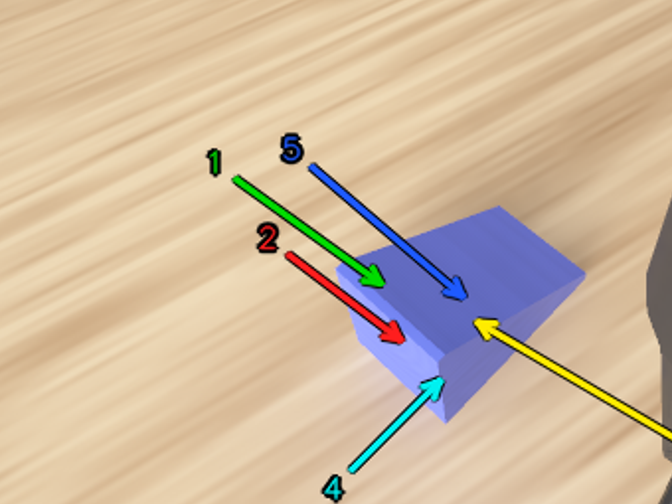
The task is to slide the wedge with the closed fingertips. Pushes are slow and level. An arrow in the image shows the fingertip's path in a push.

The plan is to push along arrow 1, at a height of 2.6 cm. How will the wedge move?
It slides, and turns counterclockwise by about 20° (seen from above).
